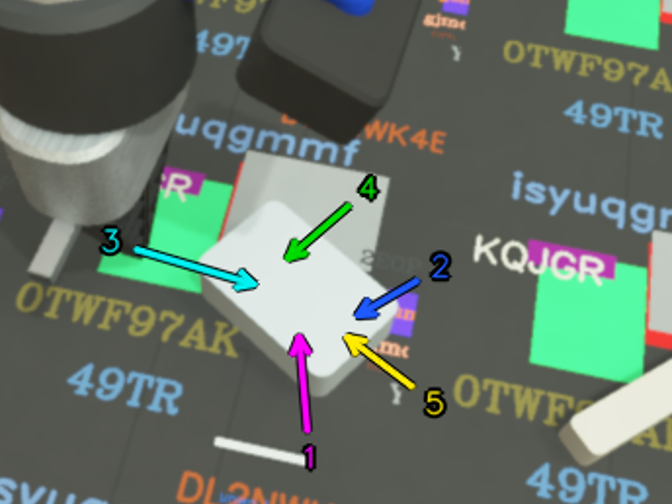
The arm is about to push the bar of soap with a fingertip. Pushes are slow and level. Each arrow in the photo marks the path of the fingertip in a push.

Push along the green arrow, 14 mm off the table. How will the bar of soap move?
It slides, and turns counterclockwise by about 20° (seen from above).
